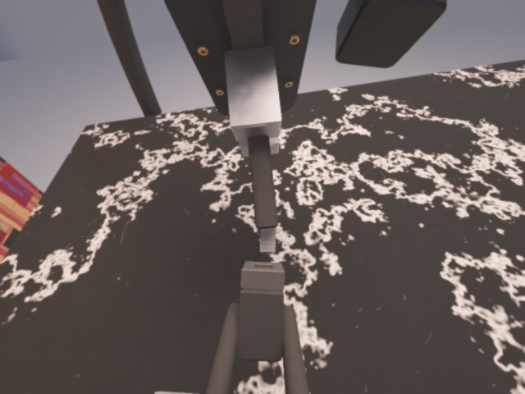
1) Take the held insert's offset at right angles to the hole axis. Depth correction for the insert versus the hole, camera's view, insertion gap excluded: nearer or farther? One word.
nearer
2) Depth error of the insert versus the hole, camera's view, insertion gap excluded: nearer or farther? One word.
farther
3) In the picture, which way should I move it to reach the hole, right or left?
left
